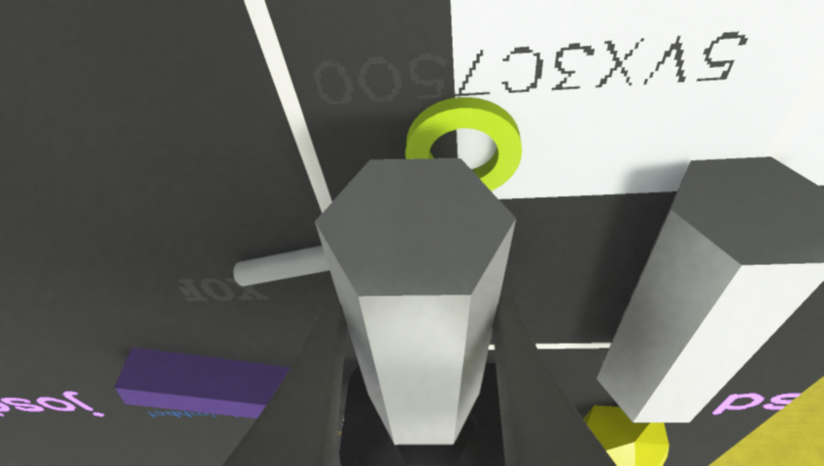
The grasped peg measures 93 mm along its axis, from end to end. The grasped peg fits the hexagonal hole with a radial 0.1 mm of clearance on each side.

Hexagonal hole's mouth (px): [431, 420]
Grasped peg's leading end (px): [423, 393]
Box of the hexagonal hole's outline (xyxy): [386, 381, 475, 465]
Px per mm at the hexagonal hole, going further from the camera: 2.5
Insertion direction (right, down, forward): [0.00, 0.64, 0.77]
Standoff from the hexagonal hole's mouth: 35.3 mm
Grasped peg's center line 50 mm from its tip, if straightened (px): [425, 318]
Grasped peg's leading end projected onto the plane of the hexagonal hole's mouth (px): [423, 428]

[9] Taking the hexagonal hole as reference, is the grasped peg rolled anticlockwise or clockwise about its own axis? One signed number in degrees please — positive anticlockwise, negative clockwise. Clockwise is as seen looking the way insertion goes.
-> +2

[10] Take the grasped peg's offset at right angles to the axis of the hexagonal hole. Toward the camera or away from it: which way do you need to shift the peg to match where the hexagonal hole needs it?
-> Away

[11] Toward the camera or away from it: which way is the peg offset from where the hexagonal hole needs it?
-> Toward

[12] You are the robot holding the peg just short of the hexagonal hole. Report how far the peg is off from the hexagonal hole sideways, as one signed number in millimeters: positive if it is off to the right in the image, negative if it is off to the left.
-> -3.1 mm

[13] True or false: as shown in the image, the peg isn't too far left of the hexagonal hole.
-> False

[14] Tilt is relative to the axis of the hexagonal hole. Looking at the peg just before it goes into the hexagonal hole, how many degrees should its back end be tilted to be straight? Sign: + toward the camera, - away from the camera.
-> -3°

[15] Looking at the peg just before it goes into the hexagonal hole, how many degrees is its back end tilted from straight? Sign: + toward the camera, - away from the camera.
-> +3°

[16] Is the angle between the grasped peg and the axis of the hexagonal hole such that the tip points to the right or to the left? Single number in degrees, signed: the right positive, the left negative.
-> +1
